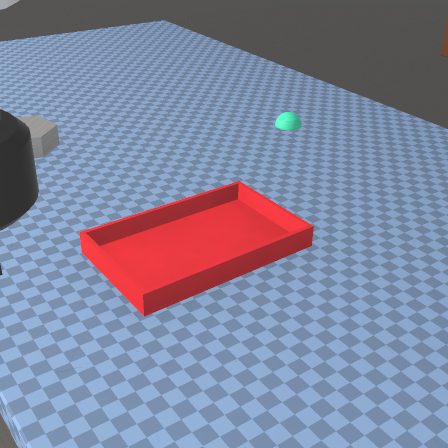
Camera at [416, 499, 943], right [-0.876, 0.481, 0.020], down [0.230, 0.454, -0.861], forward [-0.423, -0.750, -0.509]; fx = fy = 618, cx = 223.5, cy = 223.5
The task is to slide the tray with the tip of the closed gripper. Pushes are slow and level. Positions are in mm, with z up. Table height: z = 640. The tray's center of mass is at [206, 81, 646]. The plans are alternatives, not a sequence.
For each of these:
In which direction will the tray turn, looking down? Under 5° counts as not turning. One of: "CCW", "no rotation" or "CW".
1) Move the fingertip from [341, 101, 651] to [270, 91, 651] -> no rotation
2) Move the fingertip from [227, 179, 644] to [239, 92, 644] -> CW
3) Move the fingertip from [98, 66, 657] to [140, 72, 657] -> no rotation
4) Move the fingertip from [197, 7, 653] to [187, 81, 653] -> CW
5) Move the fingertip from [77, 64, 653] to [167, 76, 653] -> no rotation
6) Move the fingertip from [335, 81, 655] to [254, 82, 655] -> no rotation
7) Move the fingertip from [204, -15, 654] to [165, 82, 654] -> CW
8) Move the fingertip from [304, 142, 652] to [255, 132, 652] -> CCW
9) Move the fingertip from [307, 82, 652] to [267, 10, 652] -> CW
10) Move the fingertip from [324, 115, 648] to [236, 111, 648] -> CCW
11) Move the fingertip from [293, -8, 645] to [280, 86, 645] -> CCW
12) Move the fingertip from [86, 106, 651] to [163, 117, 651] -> CW
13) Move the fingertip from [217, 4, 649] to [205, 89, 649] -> no rotation
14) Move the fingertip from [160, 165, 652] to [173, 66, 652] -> CCW
